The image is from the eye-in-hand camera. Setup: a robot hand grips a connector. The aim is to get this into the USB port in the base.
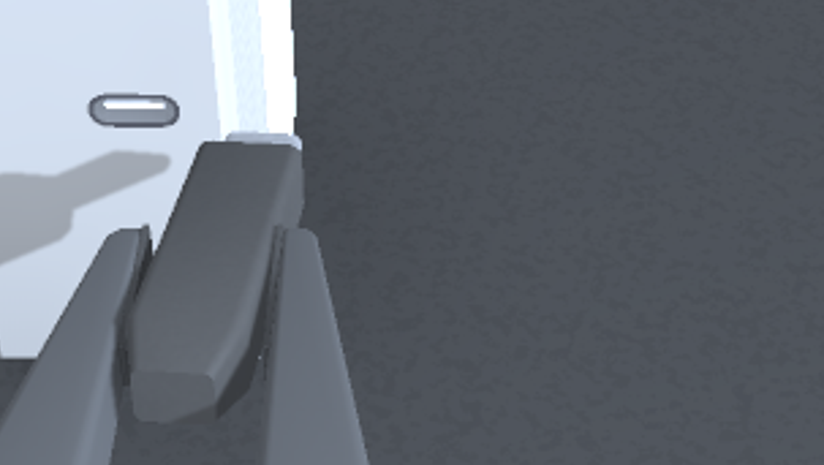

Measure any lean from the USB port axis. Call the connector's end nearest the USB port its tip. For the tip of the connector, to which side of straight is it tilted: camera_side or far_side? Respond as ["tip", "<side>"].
["tip", "far_side"]

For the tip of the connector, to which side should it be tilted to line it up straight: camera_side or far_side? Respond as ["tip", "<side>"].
["tip", "camera_side"]

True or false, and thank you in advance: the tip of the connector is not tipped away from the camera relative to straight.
False

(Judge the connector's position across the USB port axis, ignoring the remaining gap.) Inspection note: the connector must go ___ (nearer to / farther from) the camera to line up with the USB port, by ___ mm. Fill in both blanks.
Farther from, 5.6 mm

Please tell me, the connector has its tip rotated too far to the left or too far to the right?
Too far to the right.

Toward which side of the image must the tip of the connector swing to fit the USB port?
Left

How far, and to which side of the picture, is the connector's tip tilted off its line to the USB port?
7° to the right

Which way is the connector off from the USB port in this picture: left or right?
right
